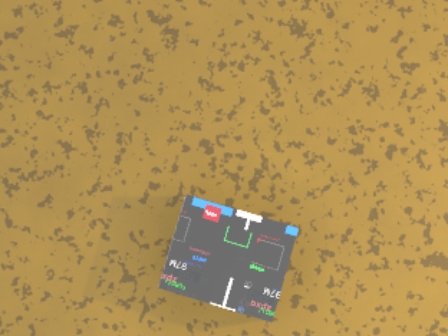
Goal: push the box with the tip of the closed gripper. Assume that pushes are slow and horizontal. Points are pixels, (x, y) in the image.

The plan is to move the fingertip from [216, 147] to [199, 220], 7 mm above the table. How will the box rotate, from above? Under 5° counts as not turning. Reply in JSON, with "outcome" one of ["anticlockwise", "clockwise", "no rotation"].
{"outcome": "anticlockwise"}
